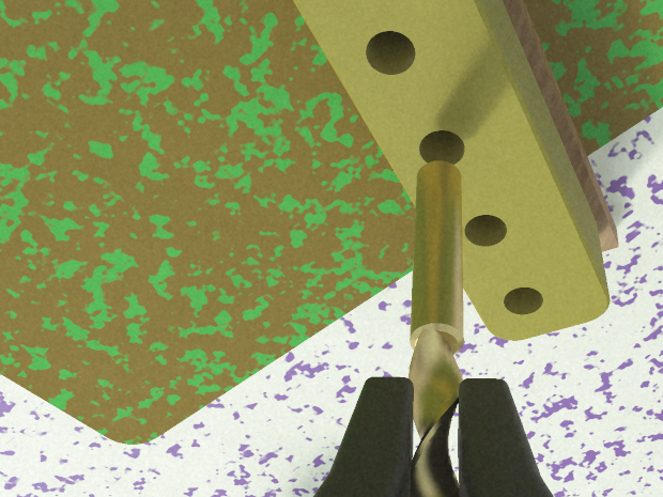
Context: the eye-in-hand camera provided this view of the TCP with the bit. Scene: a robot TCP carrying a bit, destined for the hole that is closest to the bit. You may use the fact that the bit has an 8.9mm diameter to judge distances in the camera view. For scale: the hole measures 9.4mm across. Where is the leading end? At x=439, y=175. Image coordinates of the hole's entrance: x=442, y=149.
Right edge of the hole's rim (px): x=464, y=149
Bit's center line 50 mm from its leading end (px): x=436, y=369
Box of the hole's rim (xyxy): [419, 130, 464, 167]
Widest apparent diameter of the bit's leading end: 36 px
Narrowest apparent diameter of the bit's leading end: 28 px
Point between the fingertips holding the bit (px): x=435, y=417
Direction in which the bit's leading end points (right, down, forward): [0.03, -0.69, 0.72]
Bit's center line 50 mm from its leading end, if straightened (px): x=436, y=369

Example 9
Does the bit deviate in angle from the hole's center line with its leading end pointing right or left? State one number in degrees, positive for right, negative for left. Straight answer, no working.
0.0

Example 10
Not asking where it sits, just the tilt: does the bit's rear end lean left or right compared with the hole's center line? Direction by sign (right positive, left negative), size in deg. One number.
0.0
